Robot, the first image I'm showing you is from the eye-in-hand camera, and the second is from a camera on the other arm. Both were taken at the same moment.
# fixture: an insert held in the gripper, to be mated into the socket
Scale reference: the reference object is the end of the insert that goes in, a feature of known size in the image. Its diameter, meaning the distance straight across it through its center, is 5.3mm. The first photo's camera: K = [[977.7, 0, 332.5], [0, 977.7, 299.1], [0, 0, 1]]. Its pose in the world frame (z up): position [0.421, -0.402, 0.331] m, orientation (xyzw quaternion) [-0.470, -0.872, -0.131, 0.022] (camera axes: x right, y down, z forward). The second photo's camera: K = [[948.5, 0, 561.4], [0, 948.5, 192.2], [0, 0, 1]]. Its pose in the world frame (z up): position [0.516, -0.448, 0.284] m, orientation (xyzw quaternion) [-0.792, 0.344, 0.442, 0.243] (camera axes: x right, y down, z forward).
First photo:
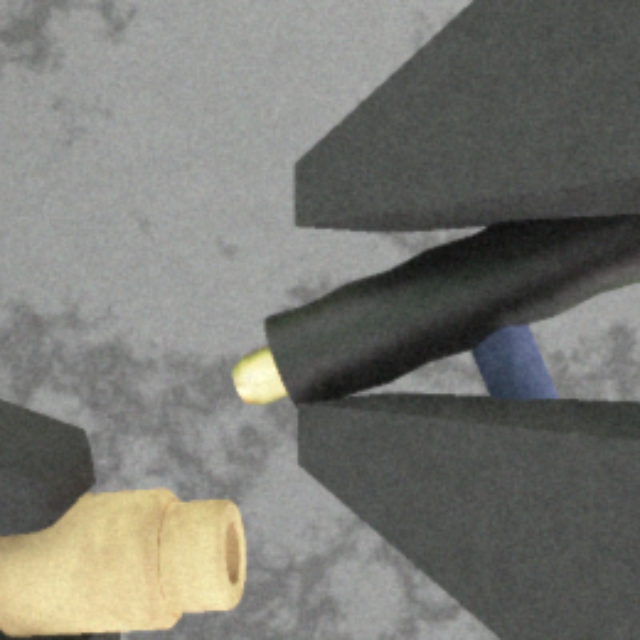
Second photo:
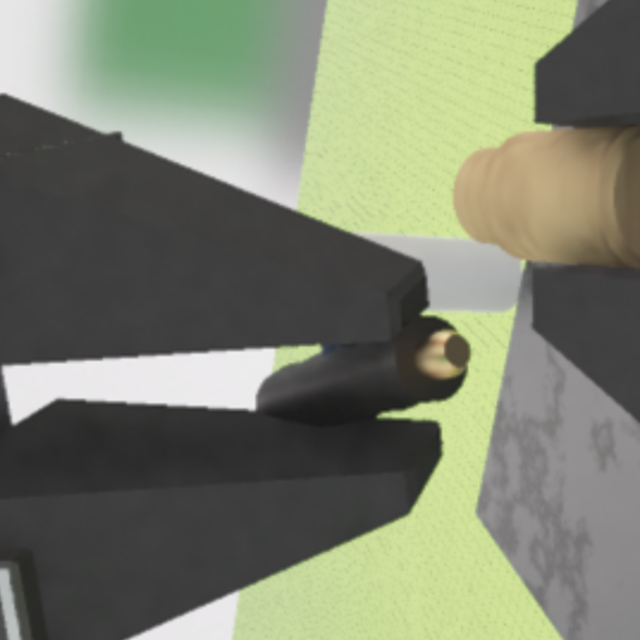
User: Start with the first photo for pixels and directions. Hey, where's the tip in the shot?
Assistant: (241, 385)
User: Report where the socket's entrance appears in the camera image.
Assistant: (233, 553)
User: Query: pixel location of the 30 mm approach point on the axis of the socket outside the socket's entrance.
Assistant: (534, 535)
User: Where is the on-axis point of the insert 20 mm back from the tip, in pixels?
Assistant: (433, 305)
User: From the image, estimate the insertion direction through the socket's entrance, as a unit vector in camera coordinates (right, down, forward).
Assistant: [-0.99, 0.09, 0.14]
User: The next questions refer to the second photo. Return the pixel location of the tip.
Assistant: (457, 350)
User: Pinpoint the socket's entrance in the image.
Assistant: (488, 195)
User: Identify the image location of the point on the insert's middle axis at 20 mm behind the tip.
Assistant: (366, 378)
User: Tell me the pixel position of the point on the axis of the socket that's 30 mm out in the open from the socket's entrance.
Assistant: (341, 194)
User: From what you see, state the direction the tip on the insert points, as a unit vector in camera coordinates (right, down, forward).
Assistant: [0.66, -0.29, -0.69]
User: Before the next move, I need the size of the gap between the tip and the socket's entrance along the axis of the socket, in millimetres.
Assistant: 3
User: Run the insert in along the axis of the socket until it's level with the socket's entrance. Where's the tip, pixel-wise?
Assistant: (477, 354)
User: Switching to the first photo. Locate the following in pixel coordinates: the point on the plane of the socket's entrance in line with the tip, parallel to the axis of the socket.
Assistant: (206, 388)
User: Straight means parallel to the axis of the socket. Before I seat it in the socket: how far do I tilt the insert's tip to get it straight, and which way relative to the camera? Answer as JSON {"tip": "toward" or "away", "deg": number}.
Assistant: {"tip": "toward", "deg": 4}
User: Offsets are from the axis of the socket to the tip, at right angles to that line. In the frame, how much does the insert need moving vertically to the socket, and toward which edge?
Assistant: 16 mm, toward the bottom edge
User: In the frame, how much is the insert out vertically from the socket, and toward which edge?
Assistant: 16 mm, toward the top edge
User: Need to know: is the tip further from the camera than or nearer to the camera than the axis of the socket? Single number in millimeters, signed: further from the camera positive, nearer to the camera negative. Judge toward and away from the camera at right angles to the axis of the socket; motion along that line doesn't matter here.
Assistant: -7
